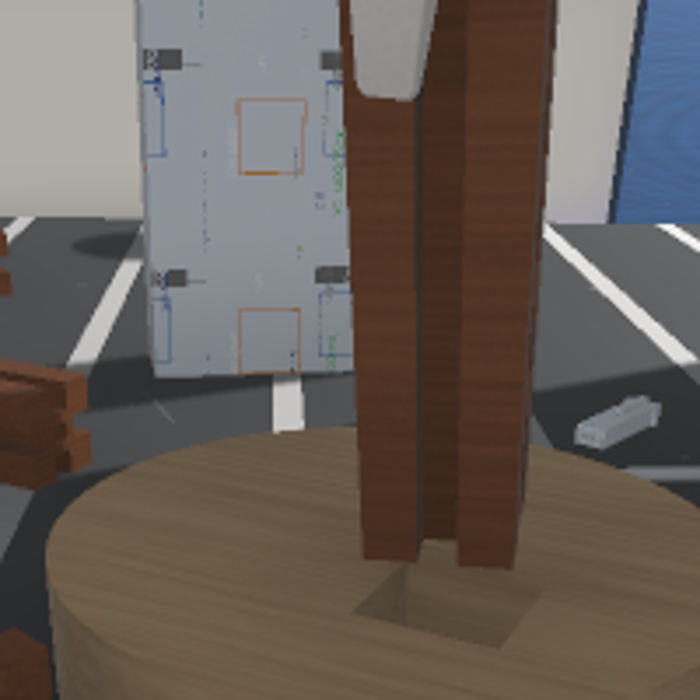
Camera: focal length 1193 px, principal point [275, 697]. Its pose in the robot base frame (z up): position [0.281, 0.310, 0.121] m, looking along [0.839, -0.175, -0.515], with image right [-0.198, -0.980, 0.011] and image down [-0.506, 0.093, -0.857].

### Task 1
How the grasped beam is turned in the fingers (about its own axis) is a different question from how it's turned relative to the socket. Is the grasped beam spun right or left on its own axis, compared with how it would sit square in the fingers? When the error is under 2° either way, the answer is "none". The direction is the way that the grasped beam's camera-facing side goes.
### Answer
right
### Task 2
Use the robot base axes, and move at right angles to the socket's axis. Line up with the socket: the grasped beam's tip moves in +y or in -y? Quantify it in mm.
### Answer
+y, 1.8 mm
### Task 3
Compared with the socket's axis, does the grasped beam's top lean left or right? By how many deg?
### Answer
left, 4°
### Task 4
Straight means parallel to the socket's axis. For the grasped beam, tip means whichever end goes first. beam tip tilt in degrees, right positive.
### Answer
4
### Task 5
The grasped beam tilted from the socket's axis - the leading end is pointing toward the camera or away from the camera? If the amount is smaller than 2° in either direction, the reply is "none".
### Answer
away
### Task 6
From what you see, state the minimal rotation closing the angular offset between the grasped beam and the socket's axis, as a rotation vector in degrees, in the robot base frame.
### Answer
[8, 10, 0]
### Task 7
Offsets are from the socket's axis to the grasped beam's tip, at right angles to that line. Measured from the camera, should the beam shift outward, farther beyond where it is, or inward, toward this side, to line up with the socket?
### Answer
Inward
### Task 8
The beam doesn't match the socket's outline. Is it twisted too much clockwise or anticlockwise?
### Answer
anticlockwise
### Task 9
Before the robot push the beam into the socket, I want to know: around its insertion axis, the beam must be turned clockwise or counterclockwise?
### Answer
Clockwise
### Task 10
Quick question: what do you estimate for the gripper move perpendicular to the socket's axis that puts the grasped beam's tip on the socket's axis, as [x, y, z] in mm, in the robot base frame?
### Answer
[-9.1, 1.8, 0.0]
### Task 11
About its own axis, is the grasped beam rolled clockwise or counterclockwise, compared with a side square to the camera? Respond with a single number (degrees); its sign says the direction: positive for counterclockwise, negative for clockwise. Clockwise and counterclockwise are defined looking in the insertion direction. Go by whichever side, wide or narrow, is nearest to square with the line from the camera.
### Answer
-7
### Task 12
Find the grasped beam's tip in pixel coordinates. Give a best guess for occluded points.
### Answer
[446, 521]
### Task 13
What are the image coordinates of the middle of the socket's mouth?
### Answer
[451, 599]
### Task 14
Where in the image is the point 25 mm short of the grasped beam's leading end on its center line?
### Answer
[449, 354]
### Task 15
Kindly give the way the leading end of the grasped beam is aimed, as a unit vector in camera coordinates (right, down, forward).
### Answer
[0.08, 0.74, 0.67]
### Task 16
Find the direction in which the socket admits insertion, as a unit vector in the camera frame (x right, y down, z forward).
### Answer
[-0.01, 0.86, 0.51]
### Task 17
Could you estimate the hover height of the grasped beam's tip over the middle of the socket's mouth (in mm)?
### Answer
7.5 mm
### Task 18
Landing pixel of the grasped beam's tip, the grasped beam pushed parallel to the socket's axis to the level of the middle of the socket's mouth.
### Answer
[442, 570]
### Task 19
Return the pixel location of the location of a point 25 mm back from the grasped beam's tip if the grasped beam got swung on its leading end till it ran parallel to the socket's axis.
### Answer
[463, 339]
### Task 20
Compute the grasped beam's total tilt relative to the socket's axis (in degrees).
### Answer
13°
